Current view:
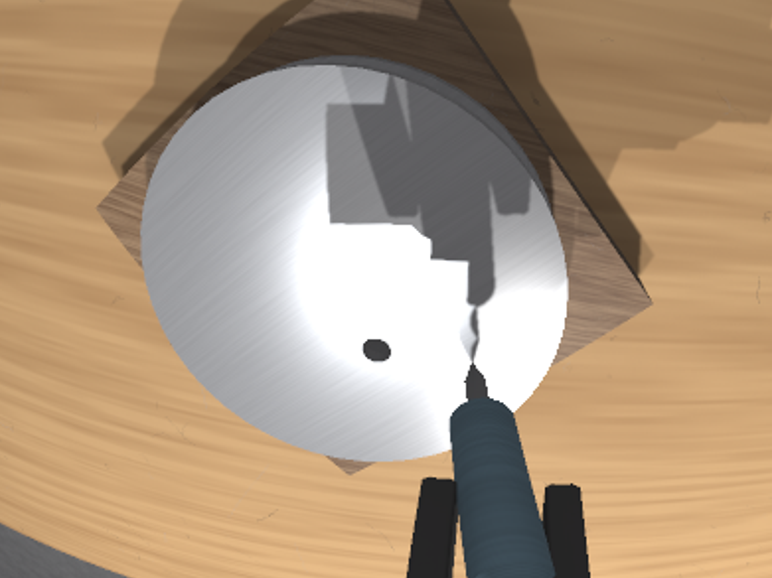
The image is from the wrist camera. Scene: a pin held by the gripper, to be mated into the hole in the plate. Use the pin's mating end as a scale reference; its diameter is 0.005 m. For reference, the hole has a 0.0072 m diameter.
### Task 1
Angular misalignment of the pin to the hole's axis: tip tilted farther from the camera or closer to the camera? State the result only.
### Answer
Farther
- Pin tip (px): (472, 363)
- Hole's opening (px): (376, 350)
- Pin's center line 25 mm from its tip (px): (483, 430)
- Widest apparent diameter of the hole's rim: 30 px
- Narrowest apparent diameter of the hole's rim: 23 px
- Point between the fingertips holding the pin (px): (500, 494)
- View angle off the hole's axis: 37°
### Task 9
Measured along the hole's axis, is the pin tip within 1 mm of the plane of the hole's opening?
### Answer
Yes
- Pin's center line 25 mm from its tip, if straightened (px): (472, 434)
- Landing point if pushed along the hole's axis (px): (472, 363)
